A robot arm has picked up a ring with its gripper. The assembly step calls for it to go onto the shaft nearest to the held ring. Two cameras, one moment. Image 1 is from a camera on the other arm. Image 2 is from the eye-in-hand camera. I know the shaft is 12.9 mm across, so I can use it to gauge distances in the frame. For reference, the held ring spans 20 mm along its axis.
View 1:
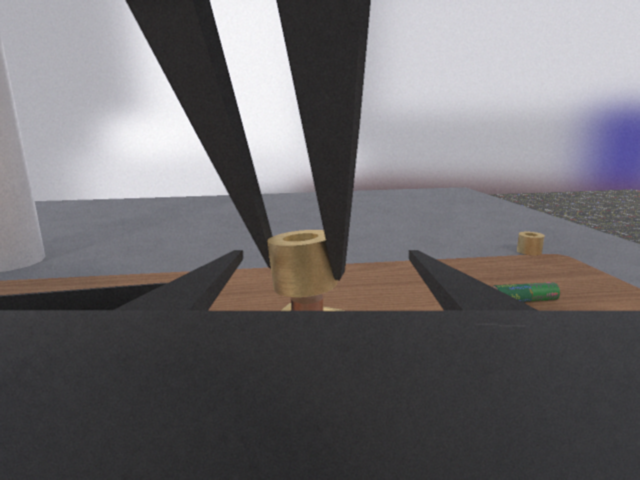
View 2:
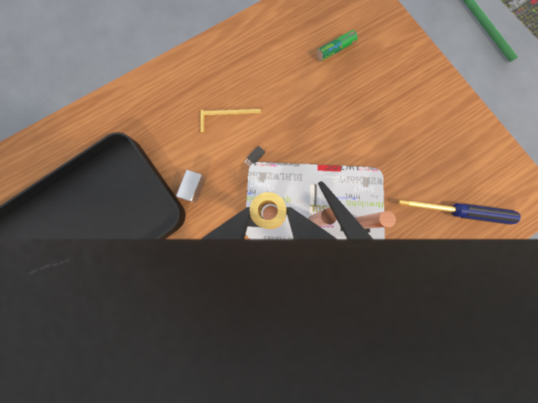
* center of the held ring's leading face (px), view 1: (305, 285)
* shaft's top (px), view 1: (306, 297)
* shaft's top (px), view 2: (270, 213)

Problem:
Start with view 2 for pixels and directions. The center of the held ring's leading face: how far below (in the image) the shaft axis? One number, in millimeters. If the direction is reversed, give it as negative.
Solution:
0.0
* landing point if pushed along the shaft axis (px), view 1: (305, 296)
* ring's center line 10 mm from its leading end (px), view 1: (303, 261)
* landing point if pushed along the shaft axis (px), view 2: (270, 213)
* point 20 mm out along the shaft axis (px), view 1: (305, 248)
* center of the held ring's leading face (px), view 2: (270, 212)

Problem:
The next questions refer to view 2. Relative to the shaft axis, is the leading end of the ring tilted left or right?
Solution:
right
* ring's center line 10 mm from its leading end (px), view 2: (269, 211)
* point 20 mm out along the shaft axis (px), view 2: (271, 210)

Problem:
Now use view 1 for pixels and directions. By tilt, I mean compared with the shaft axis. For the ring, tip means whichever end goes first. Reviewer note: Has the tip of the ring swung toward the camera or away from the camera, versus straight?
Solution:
The tip has swung 3° toward the camera.

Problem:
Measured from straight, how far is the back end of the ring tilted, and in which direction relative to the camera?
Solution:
3°, away from the camera
